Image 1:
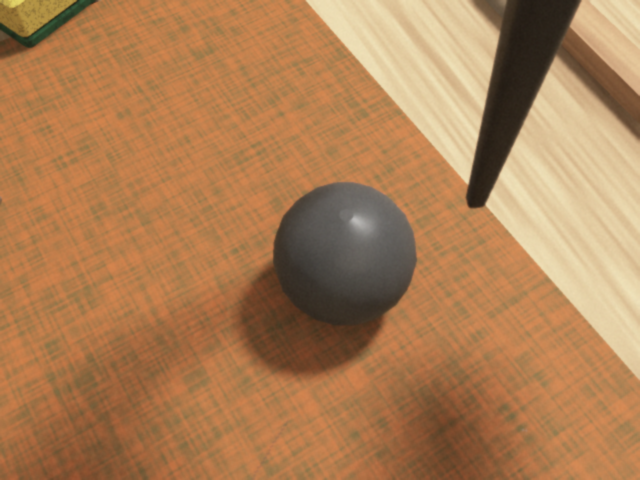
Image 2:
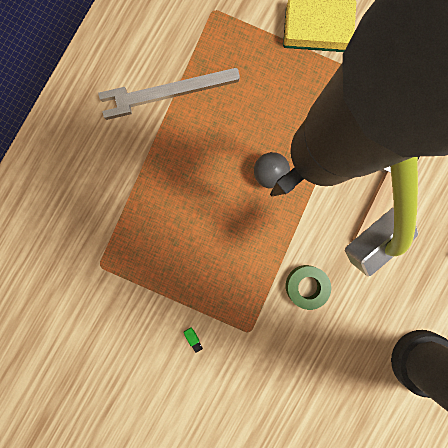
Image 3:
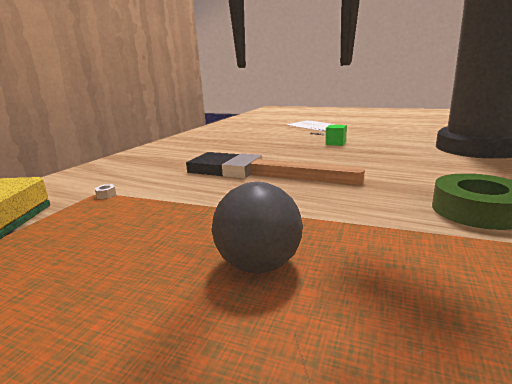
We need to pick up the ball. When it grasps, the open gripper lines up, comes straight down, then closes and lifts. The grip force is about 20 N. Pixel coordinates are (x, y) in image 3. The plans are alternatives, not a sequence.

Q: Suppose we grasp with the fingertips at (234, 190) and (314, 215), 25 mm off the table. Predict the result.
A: The fingers miss it, and close on air.

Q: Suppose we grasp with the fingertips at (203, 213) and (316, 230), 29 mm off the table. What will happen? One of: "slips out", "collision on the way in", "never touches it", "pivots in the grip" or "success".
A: success

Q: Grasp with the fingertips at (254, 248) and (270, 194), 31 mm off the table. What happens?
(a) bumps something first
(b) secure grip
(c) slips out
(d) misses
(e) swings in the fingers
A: b

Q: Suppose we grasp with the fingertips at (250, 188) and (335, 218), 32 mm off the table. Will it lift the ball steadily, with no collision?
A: No.

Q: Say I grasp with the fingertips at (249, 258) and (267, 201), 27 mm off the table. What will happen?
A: It's held firmly, and lifts cleanly.
